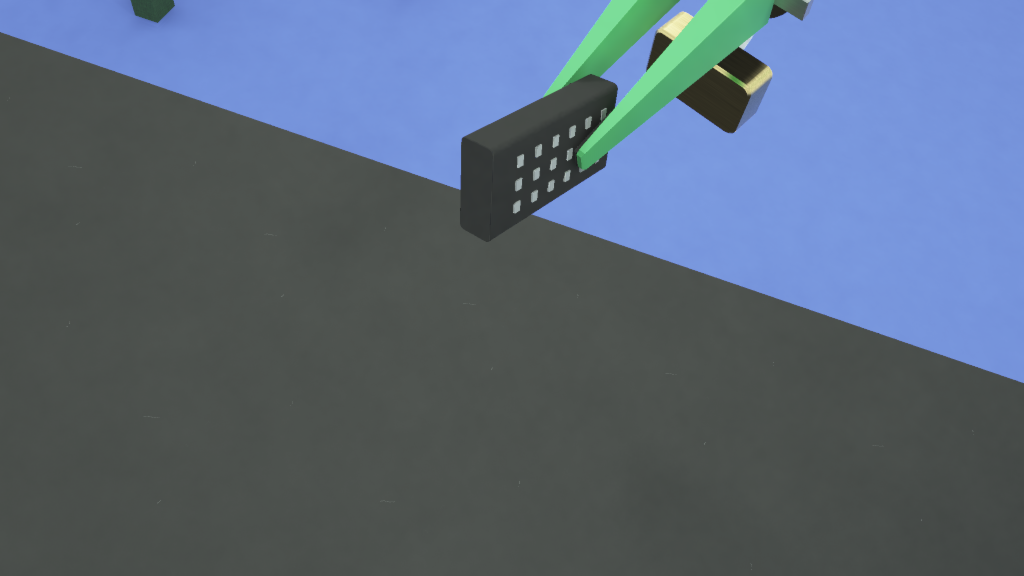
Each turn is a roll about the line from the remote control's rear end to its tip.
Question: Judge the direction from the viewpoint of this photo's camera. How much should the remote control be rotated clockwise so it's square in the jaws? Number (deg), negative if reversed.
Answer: 14

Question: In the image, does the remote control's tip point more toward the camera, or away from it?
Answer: Toward

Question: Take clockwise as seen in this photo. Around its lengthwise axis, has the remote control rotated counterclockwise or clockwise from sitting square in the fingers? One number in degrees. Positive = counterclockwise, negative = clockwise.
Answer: 14
